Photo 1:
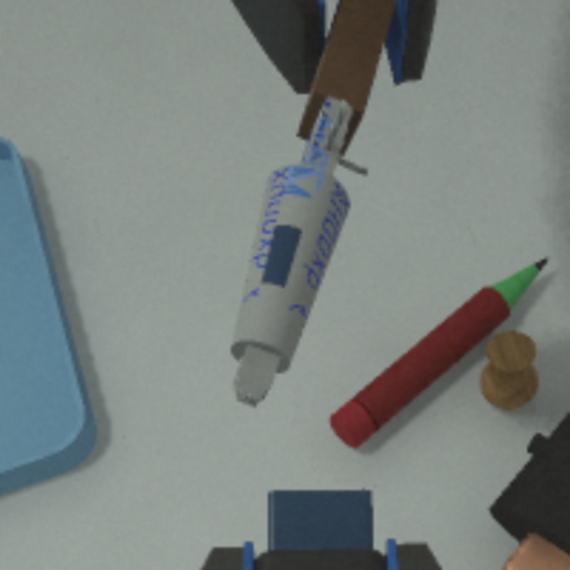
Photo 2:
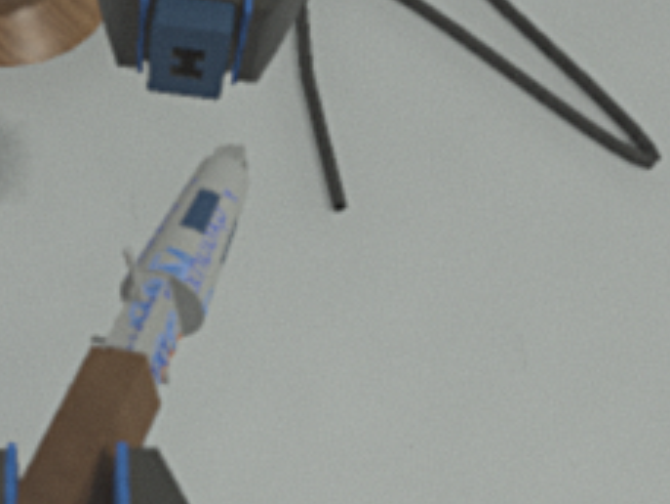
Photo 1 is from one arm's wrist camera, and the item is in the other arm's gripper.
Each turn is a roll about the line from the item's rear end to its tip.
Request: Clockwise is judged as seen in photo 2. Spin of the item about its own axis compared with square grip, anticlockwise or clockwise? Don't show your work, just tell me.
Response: anticlockwise
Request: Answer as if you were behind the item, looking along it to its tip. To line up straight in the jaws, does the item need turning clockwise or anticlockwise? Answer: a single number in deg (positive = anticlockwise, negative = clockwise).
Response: -17
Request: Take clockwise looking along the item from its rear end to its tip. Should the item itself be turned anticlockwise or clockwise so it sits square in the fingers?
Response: clockwise
